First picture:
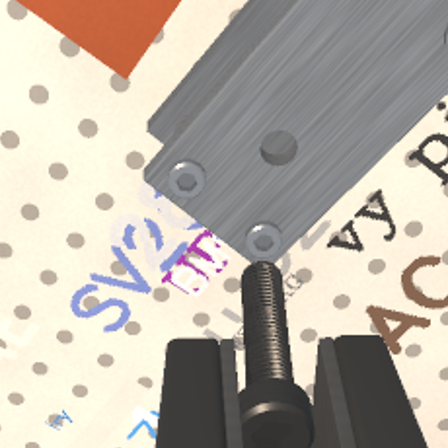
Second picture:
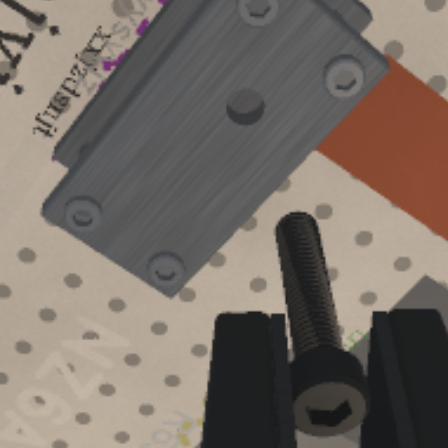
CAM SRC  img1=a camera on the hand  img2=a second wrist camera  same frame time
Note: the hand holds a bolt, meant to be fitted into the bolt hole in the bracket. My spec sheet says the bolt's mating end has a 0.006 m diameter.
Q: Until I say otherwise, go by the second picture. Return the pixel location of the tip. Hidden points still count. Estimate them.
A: [296, 229]

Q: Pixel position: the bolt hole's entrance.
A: [245, 107]

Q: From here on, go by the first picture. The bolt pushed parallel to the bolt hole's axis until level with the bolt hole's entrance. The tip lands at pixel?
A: [247, 156]

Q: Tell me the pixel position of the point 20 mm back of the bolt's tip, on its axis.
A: [267, 358]

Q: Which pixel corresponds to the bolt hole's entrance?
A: [278, 148]

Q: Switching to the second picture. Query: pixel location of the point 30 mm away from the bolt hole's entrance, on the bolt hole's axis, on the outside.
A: [253, 200]

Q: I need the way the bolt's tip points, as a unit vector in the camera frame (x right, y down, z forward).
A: [-0.05, -0.69, 0.72]

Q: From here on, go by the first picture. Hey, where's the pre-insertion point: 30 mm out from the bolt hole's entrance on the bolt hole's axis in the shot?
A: [293, 233]

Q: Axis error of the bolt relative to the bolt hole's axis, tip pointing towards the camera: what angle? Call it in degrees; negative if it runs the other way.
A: -1

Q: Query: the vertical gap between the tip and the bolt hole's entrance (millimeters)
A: 40

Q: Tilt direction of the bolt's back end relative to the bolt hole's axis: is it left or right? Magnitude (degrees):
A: 1° left

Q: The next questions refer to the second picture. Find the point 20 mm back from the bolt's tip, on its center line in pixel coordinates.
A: [312, 320]

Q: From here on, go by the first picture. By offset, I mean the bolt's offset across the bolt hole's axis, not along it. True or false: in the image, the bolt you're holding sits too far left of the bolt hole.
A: True

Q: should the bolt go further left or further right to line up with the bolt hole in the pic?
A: further right

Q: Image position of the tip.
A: [261, 278]

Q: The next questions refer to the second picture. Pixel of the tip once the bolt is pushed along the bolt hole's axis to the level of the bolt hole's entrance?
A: [277, 98]
